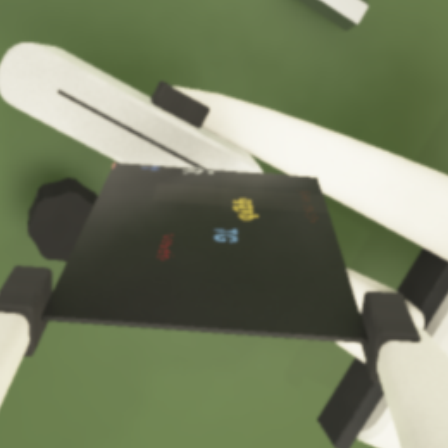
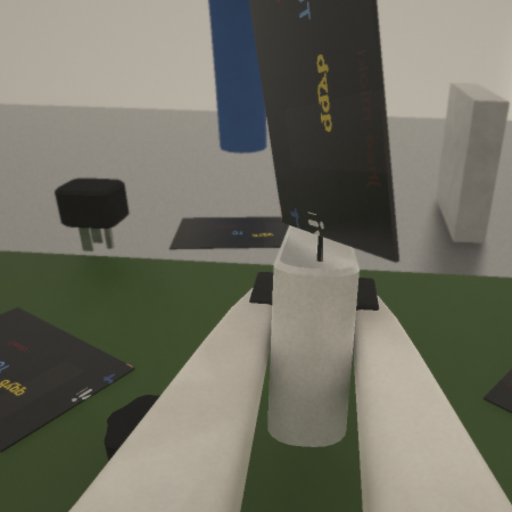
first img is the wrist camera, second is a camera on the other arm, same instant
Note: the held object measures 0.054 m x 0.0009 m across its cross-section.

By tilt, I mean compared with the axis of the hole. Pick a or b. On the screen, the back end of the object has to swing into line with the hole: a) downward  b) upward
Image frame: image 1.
b
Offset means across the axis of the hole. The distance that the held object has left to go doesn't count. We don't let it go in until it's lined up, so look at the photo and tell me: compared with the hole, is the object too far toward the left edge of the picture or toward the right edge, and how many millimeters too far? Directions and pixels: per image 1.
Toward the right edge, 17.6 mm
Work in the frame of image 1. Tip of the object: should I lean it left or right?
Left.
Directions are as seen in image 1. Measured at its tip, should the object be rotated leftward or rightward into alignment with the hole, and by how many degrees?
Leftward, 3°
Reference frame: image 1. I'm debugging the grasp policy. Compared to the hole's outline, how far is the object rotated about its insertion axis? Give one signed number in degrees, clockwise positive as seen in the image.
-25°
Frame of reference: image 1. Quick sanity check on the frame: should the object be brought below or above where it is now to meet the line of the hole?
Above
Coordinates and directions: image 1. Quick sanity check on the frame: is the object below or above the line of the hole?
Below
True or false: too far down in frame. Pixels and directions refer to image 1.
True
